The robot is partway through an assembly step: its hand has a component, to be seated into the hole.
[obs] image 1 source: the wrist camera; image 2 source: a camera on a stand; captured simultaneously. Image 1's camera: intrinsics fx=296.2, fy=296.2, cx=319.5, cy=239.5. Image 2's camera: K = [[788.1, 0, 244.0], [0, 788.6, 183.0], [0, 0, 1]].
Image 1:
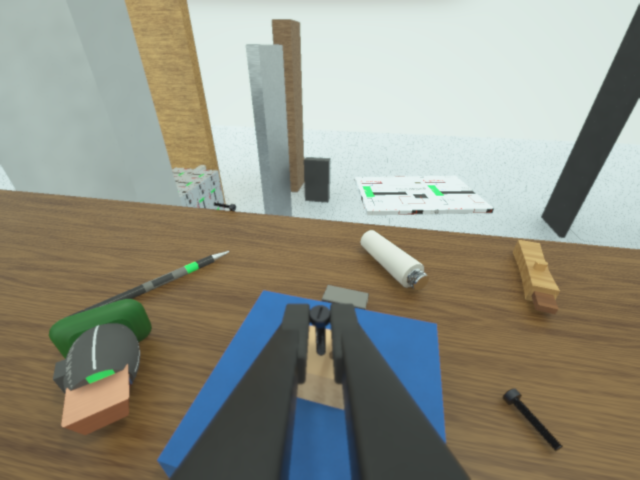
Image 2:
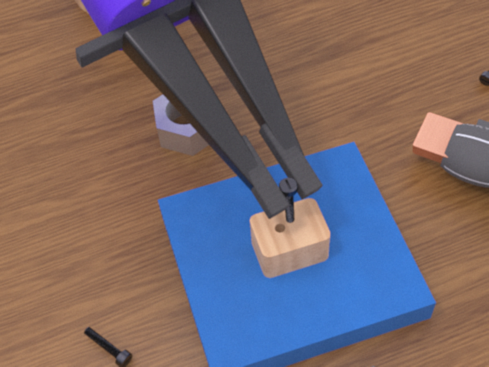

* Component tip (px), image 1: (321,351)
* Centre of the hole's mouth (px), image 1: (334,355)
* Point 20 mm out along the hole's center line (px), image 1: (335,328)
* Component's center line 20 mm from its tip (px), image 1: (320,327)
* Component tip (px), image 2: (290,219)
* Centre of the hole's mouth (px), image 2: (279,228)
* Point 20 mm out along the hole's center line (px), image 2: (279,208)
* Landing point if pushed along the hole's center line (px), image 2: (290,222)
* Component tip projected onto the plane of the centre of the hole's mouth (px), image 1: (321,354)
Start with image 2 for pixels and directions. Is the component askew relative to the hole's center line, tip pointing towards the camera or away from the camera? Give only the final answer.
Towards
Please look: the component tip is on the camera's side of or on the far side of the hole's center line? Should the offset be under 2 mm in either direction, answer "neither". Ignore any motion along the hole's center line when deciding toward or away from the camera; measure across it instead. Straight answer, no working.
Far side
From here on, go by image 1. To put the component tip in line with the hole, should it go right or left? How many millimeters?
7 mm right
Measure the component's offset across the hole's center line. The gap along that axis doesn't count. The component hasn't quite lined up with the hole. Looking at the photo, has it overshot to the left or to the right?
It has overshot to the left.
